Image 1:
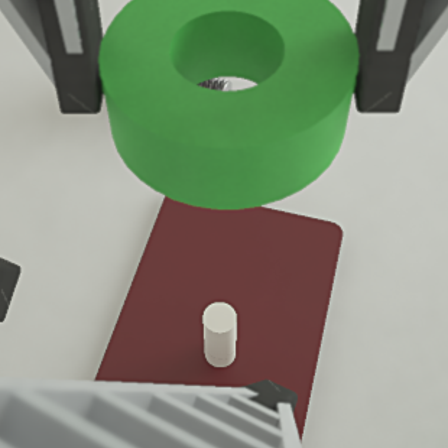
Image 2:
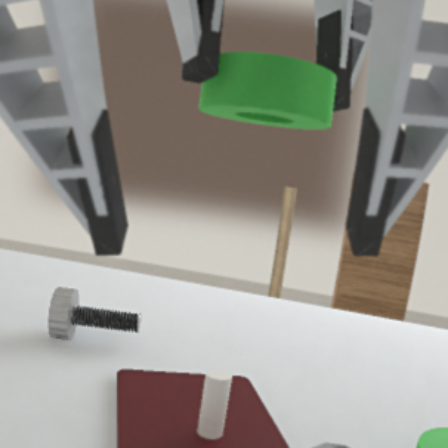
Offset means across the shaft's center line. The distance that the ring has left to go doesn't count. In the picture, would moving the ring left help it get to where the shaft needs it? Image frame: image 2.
Yes

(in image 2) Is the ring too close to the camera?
Yes.

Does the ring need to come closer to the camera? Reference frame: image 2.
No.
